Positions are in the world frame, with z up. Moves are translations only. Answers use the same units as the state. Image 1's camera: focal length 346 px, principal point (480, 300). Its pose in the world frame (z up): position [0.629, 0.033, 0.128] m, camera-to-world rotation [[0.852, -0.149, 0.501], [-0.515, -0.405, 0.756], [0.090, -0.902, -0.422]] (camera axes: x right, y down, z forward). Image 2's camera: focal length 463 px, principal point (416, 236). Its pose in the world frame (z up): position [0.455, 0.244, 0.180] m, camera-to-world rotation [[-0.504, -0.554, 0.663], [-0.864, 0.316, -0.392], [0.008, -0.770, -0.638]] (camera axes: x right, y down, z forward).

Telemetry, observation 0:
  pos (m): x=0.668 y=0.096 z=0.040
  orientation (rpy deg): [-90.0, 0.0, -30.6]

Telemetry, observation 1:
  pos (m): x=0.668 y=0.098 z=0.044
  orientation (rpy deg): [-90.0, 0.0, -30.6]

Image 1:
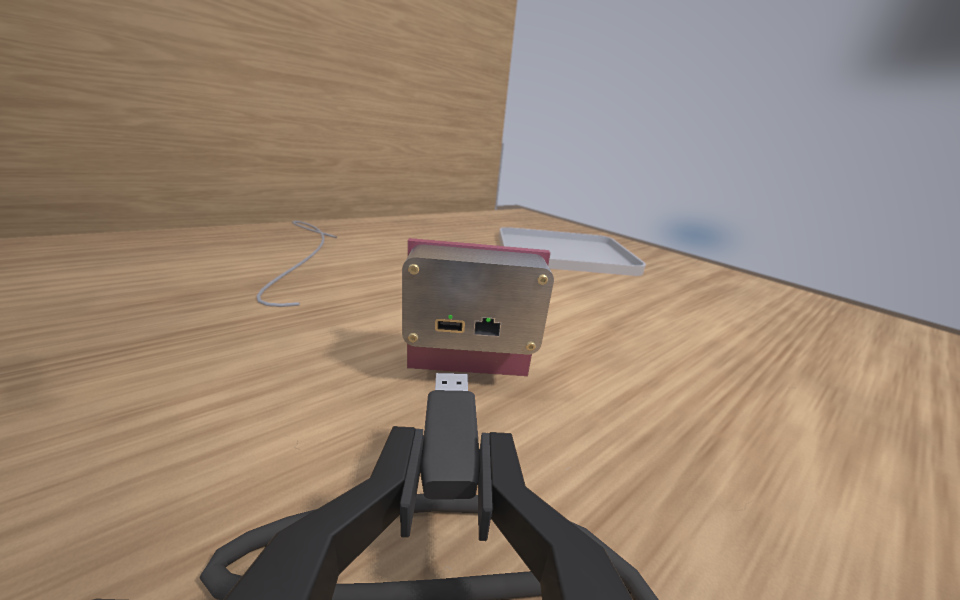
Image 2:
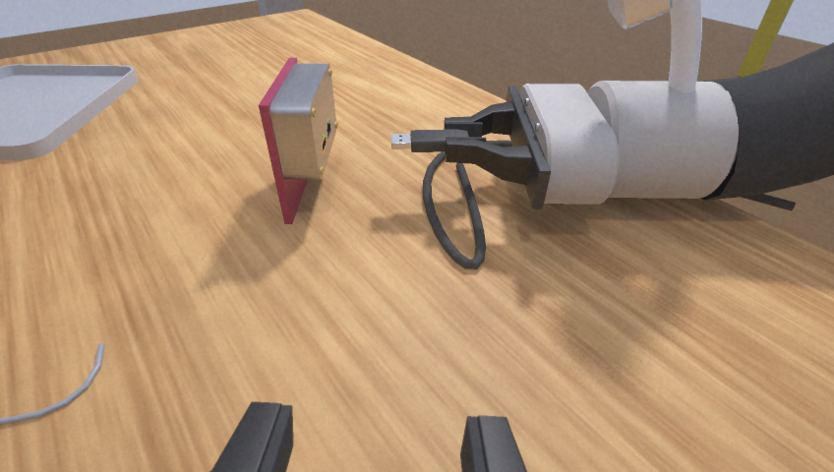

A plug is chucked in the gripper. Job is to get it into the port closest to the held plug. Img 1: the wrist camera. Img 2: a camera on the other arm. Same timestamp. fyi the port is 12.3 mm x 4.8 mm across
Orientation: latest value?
[-90.0, 0.0, -30.6]

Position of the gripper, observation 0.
x=0.668 y=0.096 z=0.040

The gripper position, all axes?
x=0.668 y=0.098 z=0.044
